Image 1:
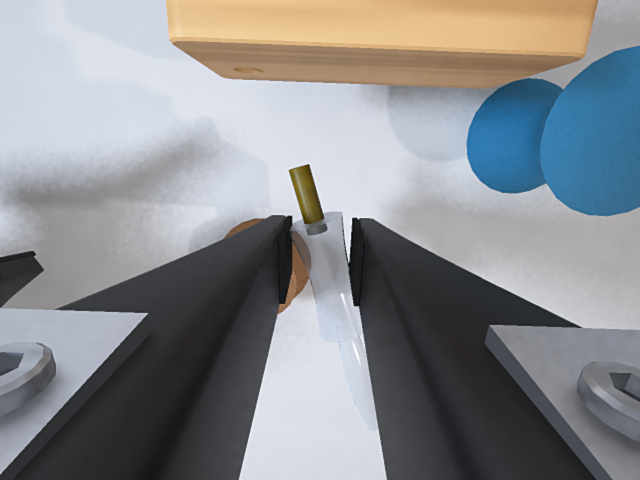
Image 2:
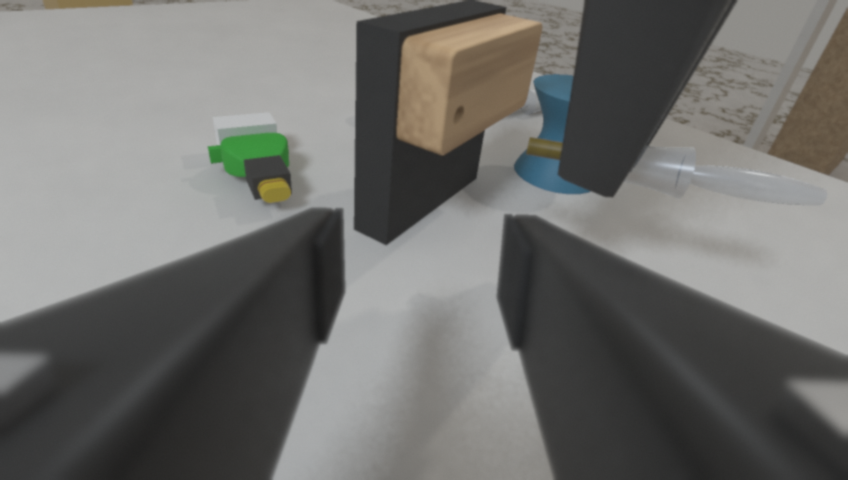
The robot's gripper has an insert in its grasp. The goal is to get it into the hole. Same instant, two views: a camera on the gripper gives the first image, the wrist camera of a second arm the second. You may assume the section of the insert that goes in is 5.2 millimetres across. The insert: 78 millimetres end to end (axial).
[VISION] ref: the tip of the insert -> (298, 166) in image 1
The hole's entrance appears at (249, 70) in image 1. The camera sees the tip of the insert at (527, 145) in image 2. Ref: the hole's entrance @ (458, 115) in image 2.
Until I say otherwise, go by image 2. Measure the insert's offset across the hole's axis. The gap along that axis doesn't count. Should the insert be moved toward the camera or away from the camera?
toward the camera
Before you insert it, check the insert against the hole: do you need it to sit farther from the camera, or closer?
Closer
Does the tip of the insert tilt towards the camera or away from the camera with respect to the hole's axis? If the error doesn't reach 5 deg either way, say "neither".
Towards
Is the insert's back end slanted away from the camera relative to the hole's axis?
Yes
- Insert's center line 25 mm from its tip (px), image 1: (326, 263)
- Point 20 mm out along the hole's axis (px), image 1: (252, 172)
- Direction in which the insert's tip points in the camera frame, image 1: [-0.27, -0.93, -0.25]
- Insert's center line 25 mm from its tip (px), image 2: (615, 161)
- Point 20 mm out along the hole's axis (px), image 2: (522, 136)
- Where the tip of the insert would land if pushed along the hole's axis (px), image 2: (471, 127)
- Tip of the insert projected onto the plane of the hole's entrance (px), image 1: (299, 78)
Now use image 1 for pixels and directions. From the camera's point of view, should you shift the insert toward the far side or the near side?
The near side
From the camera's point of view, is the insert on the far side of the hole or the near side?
The far side
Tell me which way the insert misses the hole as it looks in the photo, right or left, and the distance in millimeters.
Right, 10.5 millimeters
